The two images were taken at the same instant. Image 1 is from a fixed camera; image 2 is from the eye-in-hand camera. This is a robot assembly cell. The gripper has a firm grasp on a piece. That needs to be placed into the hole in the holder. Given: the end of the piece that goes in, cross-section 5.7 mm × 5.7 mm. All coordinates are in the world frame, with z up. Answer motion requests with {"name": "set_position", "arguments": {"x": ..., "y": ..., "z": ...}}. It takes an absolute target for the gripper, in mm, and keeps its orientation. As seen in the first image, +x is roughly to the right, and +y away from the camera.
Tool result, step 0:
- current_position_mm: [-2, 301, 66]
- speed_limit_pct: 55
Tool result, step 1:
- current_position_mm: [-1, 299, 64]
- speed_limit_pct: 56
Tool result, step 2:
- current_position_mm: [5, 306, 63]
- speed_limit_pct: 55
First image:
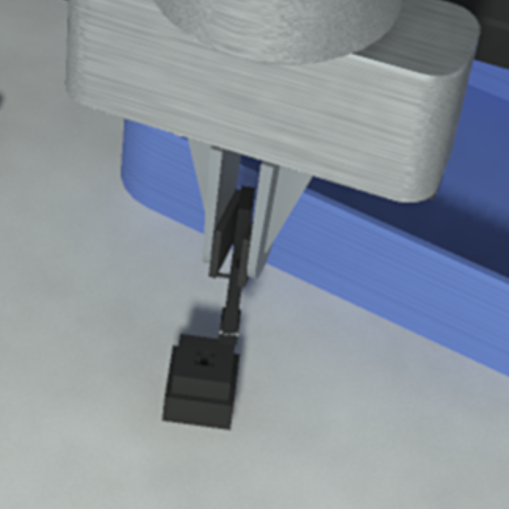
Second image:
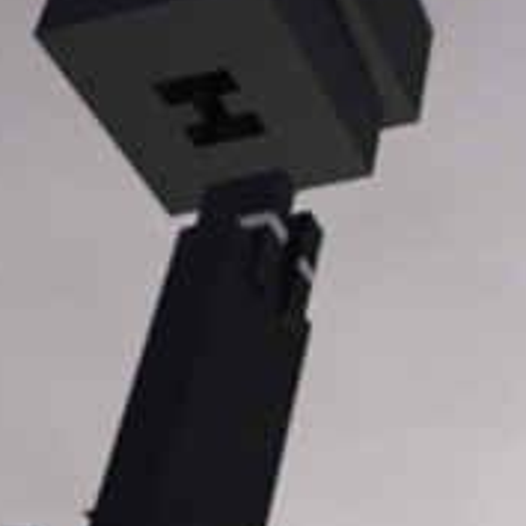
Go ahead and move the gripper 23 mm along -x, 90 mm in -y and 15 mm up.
{"name": "set_position", "arguments": {"x": -18, "y": 216, "z": 78}}
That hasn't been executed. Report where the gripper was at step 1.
[-1, 299, 64]
